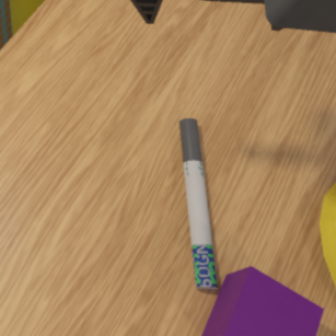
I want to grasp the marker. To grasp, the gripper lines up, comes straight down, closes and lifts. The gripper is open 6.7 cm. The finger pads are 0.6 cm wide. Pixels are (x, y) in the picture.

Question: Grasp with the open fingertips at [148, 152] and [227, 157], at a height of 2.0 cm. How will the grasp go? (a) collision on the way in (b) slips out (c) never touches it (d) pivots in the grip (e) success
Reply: c
